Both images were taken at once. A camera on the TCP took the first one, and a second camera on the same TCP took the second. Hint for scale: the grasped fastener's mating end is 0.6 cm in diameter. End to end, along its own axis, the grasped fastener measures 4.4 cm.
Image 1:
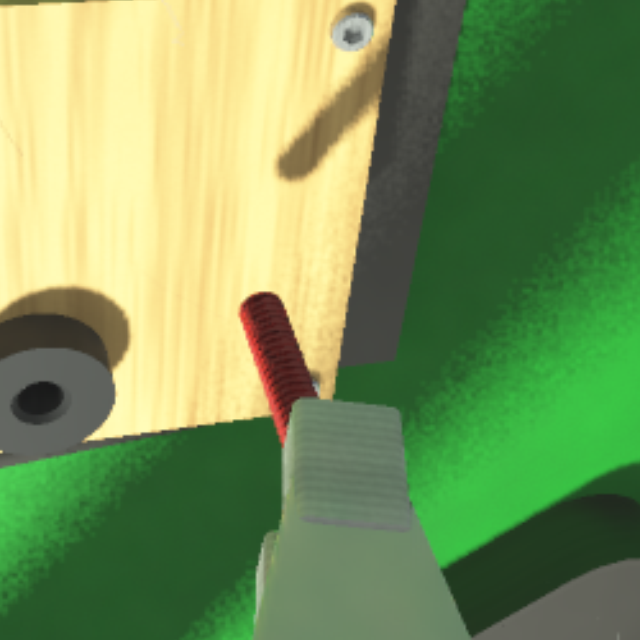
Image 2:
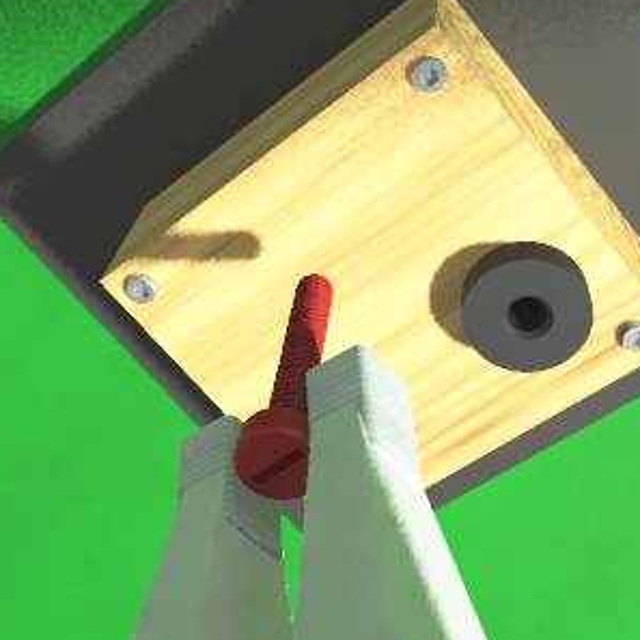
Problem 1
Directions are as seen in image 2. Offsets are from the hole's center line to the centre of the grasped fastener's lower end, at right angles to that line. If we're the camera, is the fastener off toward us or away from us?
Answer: toward us

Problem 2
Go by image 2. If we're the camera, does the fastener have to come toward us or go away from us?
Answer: away from us

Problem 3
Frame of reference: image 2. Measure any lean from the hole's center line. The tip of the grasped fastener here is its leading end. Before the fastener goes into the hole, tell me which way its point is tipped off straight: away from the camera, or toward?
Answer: Toward

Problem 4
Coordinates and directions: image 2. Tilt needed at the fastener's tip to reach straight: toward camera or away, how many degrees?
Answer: Away, 2°

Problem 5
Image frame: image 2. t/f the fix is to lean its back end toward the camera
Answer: true

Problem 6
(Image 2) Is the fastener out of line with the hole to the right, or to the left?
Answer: left
